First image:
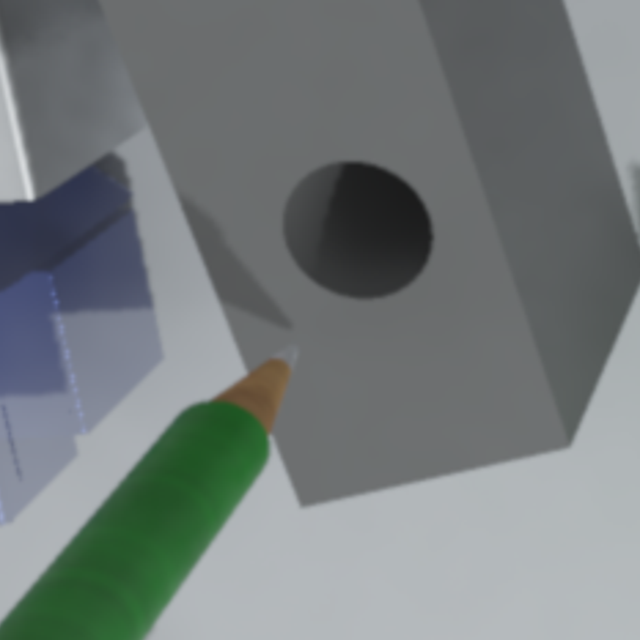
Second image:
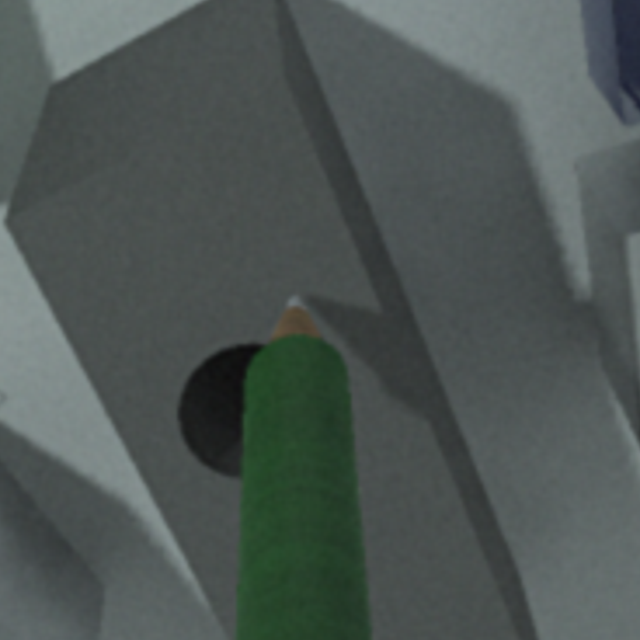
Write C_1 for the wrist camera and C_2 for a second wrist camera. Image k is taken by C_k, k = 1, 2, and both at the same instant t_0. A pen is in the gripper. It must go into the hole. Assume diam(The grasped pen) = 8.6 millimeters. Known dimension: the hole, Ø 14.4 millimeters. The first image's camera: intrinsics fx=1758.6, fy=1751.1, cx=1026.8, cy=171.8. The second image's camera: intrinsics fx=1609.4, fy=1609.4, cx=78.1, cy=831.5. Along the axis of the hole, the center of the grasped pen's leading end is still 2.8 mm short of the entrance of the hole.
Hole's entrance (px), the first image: [358, 230]
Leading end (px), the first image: [294, 348]
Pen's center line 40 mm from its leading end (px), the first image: [126, 564]
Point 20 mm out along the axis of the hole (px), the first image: [286, 308]
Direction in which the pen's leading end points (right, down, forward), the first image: [-0.07, -0.32, 0.94]
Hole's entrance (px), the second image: [249, 413]
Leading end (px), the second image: [295, 300]
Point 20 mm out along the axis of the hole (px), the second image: [252, 504]
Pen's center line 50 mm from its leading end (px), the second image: [301, 549]
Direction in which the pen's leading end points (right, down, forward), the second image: [0.10, -0.61, 0.79]
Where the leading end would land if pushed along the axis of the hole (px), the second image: [294, 290]
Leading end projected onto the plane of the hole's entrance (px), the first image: [303, 337]

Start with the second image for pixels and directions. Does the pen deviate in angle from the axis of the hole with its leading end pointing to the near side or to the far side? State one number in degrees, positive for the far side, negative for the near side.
1

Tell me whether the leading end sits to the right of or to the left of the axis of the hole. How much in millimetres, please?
Right, 4.9 mm

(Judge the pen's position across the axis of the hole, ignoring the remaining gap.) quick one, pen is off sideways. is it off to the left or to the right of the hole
to the right

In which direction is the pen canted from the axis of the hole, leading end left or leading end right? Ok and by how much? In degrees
Right, 1°

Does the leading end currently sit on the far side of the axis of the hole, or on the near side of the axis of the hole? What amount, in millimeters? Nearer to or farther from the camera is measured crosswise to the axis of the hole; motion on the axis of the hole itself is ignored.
Near side, 11.9 mm

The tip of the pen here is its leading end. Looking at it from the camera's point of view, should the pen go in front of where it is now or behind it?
behind
